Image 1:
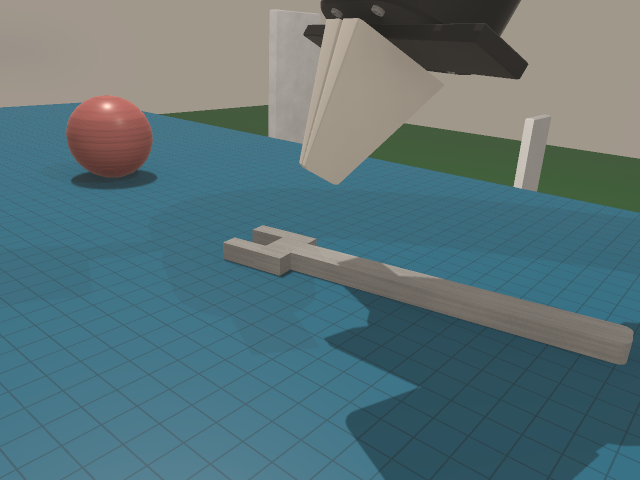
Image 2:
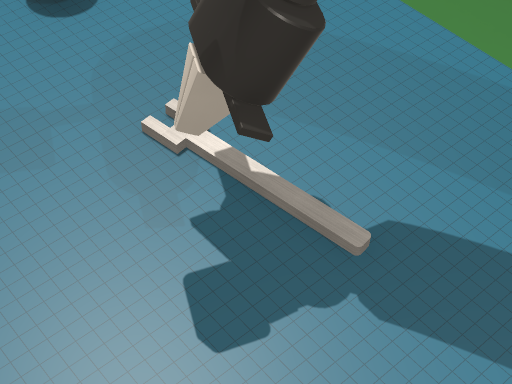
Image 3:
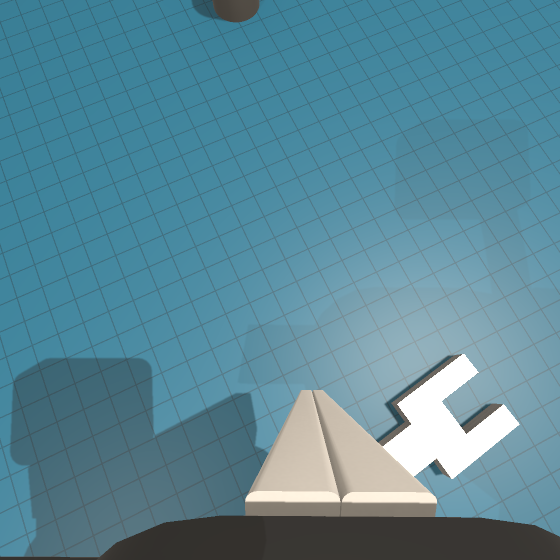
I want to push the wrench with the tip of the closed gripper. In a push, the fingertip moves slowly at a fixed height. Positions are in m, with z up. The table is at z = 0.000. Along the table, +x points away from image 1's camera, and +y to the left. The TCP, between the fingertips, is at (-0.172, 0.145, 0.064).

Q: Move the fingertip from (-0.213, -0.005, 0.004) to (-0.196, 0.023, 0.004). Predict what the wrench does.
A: It slides along with almost no turn.
